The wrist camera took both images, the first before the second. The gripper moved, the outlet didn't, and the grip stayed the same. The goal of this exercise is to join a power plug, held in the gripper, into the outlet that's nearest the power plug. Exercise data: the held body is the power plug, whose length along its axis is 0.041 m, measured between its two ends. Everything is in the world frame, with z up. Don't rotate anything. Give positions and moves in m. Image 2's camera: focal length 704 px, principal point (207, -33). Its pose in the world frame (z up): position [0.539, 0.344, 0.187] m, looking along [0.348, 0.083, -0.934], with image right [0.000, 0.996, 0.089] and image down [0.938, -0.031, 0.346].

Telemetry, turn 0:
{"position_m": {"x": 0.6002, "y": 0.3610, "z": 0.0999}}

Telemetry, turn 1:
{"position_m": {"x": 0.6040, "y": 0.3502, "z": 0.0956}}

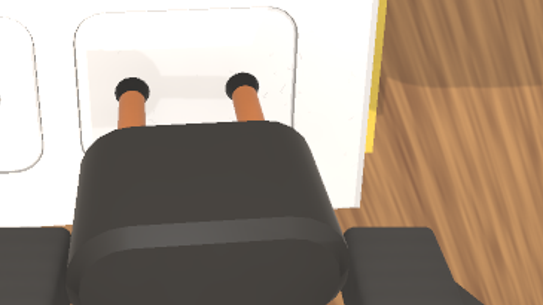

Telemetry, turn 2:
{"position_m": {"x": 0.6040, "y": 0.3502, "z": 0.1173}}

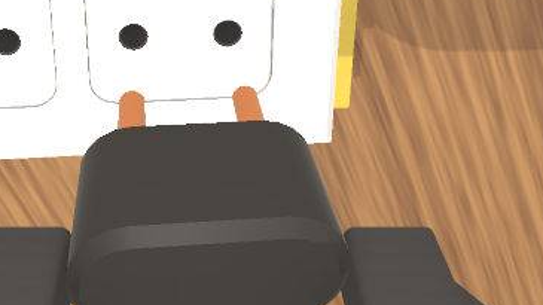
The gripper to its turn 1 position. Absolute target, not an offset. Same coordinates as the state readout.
{"x": 0.6040, "y": 0.3502, "z": 0.0956}

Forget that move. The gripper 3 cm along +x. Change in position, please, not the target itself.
{"x": 0.0300, "y": 0.0000, "z": 0.0000}
